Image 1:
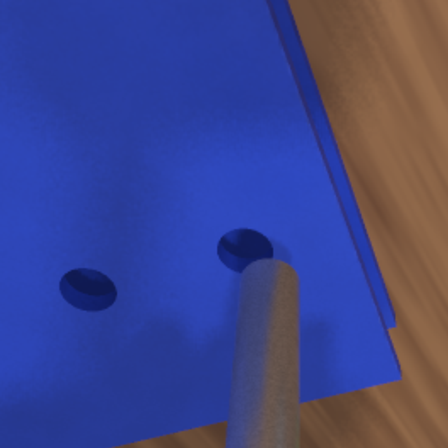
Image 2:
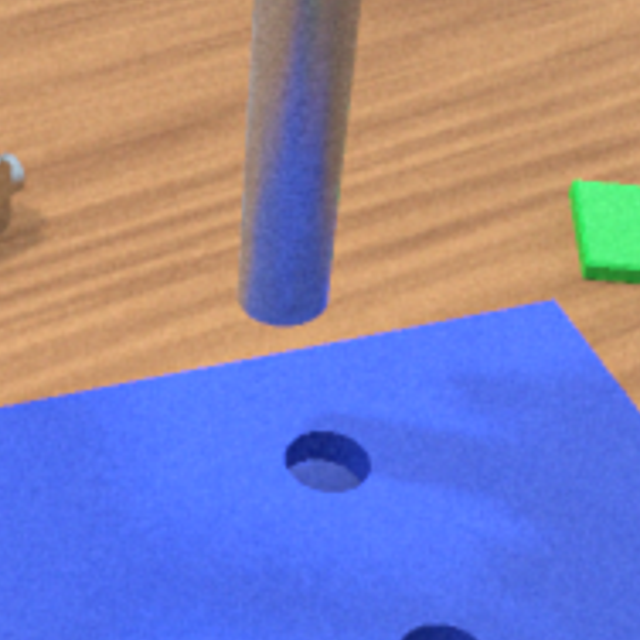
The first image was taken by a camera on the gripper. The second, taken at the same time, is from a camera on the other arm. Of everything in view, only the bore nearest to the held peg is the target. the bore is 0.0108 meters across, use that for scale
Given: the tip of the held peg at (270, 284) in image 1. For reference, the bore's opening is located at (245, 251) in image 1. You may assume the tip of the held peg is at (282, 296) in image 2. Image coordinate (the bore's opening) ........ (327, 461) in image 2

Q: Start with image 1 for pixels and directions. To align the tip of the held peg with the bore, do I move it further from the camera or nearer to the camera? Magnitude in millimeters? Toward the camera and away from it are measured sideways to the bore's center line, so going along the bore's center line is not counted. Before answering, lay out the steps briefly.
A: Image 1: leading end at (270, 284), bore at (245, 251)
Image 2: leading end at (282, 296), bore at (327, 461)
Let g be the gap along the axis, d the offset away from image 1's camera, and s the offset to the right in image 1
s ≈ 4.8 mm
In image 1 it looks 5.2 mm out along the axis: 0.58 g + 0.81 d - 0.02 s = 5.2
In image 2 it looks -8.9 mm across the axis (right is positive): 0.99 d - 0.16 s = -8.9
Solving: g = 20.6 mm, d = -8.2 mm
Answer: Further, 8.2 mm
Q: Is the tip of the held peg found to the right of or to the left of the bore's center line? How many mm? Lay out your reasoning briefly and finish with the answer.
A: Leading end at (270, 284), bore at (245, 251)
Gap along the axis ≈ 20.5 mm
Pushed straight in, it lands at (272, 218)
Its miss has a component of 25.5 px to the right
Scale that way ≈ 5.31 px/mm
Offset = 25.5 / 5.31 = 4.8 mm
Answer: Right, 4.8 mm
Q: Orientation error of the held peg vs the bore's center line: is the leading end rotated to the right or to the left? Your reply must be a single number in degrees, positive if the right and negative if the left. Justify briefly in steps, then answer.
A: Leading end at (270, 284)
30 mm back along its center line: (265, 394)
If it were straight, that would be at (265, 403)
The difference has a component of 1.0 px to the left
At about 6.64 px/mm, that's 1.0 / 6.64 = 0.2 mm
Its rear end leans asin(0.2 / 30) = 0° that way
Answer: 0
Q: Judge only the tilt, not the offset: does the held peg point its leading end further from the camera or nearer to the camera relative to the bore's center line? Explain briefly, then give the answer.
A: If it were straight, the held peg would be seen about 37° from end-on
It's seen about 34° from end-on
Its rear end leans 37 - 34 = 3° nearer to the camera, so its leading end points further from the camera
Answer: Further
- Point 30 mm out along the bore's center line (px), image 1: (238, 353)
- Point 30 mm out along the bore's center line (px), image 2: (369, 261)
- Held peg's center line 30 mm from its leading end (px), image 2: (302, 55)
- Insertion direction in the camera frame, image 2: [-0.06, 0.62, 0.78]
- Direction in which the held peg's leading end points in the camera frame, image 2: [0.01, 0.62, 0.78]
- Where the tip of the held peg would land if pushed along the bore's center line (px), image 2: (261, 428)
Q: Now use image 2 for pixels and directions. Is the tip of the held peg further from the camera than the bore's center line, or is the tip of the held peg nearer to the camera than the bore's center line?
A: Further
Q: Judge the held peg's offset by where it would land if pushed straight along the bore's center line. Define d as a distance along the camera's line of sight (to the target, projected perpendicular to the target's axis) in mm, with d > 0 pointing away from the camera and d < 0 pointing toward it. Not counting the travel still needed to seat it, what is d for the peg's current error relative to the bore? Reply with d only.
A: 3.7
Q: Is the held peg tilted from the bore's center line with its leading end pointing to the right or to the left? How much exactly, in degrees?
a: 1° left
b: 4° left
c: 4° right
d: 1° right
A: c
